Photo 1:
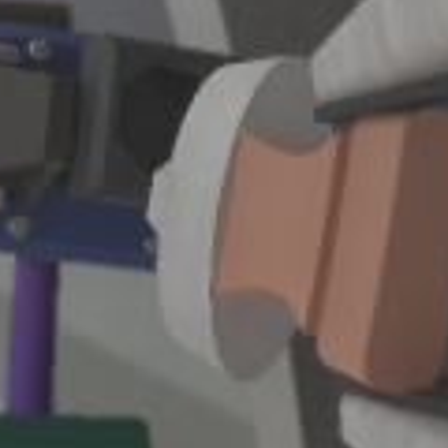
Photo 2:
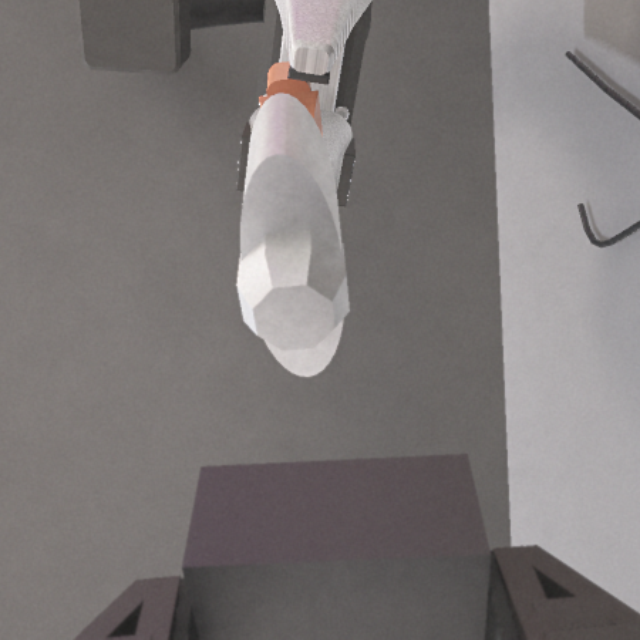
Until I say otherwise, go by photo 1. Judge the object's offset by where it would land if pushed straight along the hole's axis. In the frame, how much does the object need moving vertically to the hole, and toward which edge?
14 mm, toward the top edge
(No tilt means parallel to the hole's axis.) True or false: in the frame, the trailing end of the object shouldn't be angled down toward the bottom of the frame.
True
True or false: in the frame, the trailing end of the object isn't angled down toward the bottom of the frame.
False
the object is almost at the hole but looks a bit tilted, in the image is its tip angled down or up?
its tip is angled up.
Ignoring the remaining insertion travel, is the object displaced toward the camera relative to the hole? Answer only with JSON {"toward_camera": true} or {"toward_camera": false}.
{"toward_camera": true}
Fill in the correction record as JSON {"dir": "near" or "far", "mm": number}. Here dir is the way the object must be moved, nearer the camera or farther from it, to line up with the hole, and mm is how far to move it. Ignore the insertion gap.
{"dir": "far", "mm": 9}
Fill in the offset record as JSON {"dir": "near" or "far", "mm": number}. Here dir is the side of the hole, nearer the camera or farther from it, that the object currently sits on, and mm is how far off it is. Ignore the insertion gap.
{"dir": "near", "mm": 9}
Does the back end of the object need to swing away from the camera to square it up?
Yes
